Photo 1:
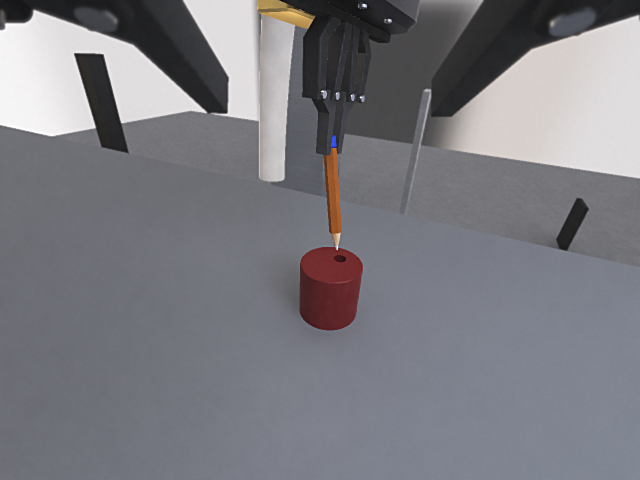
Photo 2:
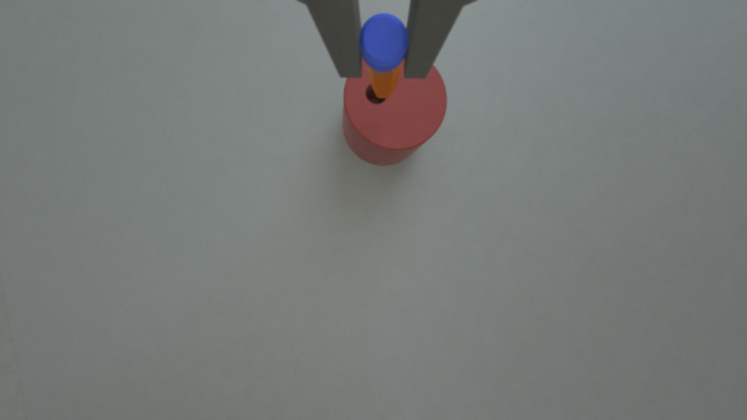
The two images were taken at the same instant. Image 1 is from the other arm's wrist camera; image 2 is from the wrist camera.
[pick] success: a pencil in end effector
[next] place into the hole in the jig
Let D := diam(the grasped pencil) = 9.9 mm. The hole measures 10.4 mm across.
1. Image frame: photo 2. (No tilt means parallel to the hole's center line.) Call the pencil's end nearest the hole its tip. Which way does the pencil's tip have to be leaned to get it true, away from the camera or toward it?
Toward
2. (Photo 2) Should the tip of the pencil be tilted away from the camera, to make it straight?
No
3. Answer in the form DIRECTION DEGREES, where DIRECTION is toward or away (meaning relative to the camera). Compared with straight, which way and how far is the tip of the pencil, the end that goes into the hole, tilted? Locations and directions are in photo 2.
away 16
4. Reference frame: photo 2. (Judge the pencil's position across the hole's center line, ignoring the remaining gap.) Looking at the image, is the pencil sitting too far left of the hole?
No
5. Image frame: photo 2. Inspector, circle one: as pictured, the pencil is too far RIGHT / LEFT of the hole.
Right
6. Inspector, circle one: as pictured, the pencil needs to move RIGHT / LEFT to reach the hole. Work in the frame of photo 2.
Left
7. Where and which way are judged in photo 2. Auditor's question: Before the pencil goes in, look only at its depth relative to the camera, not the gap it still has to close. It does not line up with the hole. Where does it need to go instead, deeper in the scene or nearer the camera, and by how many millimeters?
Deeper in the scene, 1.4 mm
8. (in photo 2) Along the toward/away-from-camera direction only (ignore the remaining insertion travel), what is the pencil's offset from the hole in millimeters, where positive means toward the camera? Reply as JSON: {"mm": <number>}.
{"mm": 1.4}
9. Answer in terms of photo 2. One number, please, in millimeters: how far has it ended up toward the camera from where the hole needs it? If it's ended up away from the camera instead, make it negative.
+1.4 mm
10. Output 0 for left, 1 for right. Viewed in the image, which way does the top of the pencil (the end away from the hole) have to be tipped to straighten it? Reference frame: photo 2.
1
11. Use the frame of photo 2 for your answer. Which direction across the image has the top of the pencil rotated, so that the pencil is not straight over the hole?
Left
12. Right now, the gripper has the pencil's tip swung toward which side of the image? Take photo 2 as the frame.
Right
